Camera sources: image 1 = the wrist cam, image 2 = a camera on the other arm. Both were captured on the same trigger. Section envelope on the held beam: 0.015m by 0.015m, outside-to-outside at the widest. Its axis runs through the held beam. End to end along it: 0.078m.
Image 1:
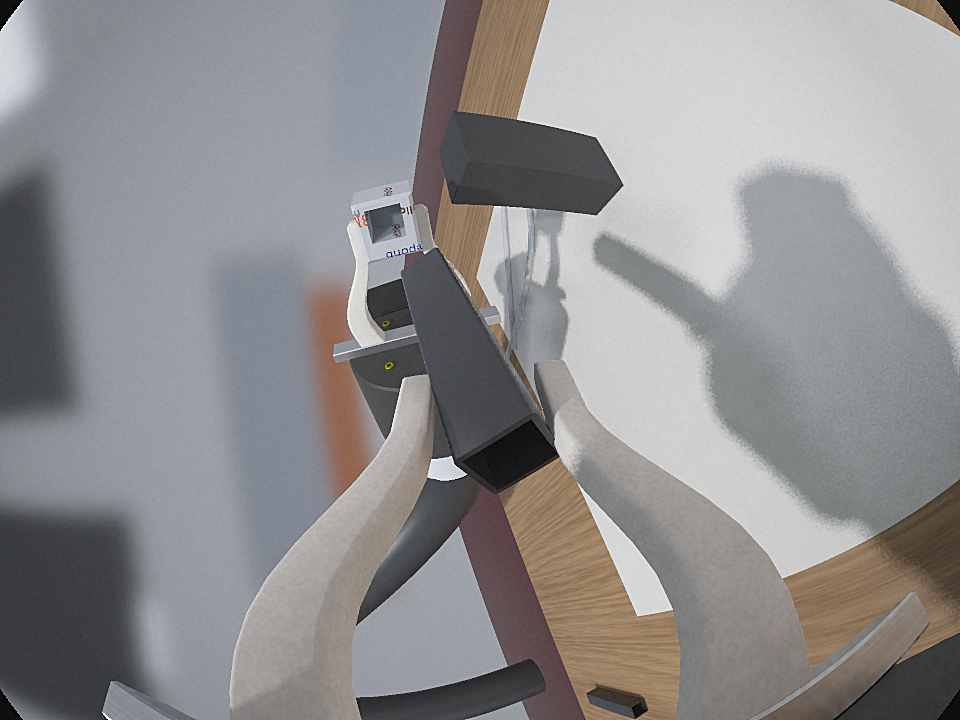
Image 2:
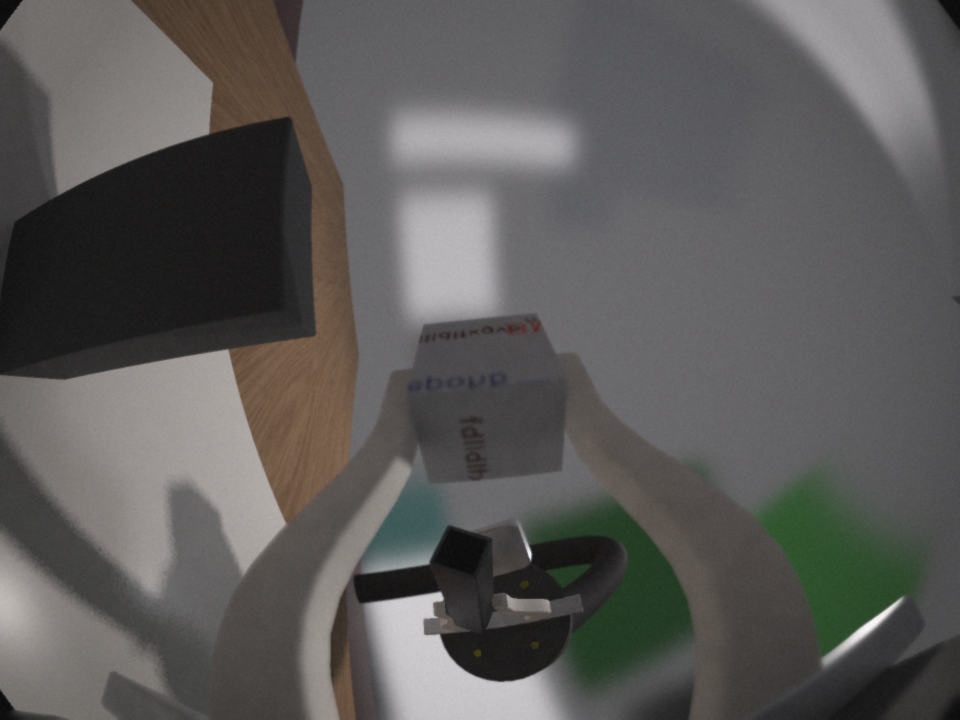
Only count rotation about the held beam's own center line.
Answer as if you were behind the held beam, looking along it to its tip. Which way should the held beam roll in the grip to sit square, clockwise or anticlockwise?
clockwise
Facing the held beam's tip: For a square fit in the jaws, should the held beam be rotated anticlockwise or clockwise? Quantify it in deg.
anticlockwise, 24°
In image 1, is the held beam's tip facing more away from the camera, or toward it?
away
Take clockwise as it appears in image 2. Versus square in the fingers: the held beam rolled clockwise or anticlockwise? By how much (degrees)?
clockwise, 24°
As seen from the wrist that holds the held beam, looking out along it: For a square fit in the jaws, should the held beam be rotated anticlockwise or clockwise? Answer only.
clockwise
